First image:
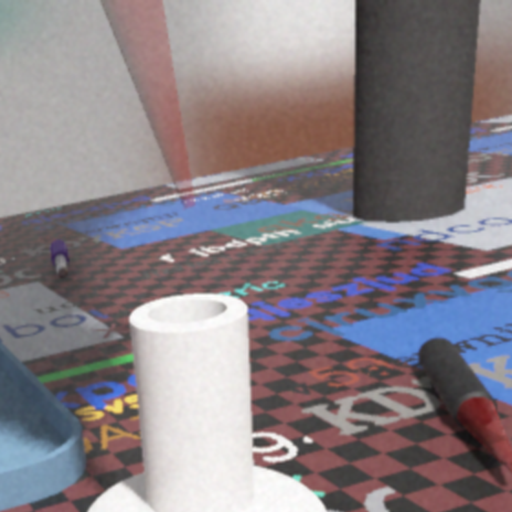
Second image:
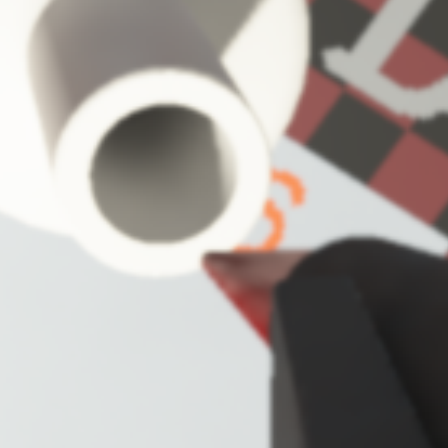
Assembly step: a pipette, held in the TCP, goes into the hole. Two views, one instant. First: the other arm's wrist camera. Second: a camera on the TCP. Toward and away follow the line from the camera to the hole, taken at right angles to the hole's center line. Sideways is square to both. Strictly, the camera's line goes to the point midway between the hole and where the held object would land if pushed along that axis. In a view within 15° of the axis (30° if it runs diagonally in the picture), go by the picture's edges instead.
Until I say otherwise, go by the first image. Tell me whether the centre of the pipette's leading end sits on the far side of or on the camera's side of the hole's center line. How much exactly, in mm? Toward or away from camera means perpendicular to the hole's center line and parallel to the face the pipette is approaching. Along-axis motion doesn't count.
far side, 0.5 mm

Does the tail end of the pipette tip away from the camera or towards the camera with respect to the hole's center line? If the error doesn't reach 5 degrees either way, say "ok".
away

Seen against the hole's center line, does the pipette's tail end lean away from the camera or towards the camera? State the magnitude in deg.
away, 12.1 degrees

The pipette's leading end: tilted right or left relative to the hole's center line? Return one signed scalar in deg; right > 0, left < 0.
11.8
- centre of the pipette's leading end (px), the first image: (189, 207)
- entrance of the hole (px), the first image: (187, 310)
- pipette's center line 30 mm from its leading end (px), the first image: (136, 14)
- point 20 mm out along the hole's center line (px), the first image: (178, 188)
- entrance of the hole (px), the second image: (163, 174)
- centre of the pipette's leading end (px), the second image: (211, 261)
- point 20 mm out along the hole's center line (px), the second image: (203, 265)
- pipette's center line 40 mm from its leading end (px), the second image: (388, 344)
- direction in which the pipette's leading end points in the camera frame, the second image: [-0.13, 0.05, 0.99]
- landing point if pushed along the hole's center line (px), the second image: (177, 185)
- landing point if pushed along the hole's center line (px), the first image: (196, 308)

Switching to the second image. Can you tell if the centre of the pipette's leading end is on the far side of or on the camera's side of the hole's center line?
far side

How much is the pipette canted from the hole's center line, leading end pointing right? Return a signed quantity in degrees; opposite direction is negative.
-10.2

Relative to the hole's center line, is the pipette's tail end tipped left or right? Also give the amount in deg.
right, 10.2 degrees
